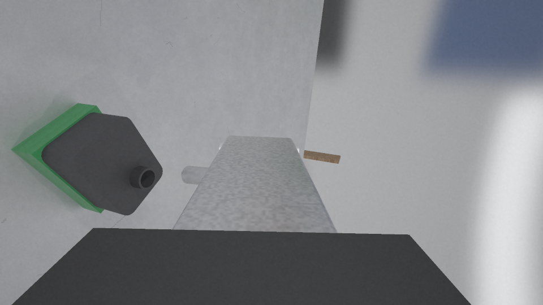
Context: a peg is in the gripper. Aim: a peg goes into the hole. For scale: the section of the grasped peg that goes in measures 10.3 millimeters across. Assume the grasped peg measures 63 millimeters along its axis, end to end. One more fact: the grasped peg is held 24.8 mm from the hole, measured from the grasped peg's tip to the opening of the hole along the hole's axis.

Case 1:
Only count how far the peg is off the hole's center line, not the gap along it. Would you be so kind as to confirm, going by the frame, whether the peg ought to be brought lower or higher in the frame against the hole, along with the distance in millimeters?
Lower, 7.4 mm
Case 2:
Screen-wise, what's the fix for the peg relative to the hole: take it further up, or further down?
Take it further down on the screen.
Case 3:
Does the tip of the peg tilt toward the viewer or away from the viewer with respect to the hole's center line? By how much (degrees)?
away, 4.2 degrees
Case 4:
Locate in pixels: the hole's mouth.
(148, 178)
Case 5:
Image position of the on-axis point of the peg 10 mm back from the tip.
(200, 175)
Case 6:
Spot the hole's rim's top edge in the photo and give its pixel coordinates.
(150, 170)
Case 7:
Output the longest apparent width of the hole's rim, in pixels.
18 px
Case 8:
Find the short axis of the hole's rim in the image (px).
13 px
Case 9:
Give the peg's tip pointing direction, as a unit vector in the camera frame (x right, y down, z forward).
[-0.94, -0.05, 0.35]
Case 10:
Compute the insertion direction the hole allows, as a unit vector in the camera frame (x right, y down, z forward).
[-0.94, -0.15, 0.29]
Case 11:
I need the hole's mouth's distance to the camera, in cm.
16.6 cm
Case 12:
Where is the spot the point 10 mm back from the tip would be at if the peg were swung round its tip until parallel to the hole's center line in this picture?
(200, 177)
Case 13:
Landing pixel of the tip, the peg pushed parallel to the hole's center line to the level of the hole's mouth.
(151, 167)
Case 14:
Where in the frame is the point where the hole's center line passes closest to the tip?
(182, 186)
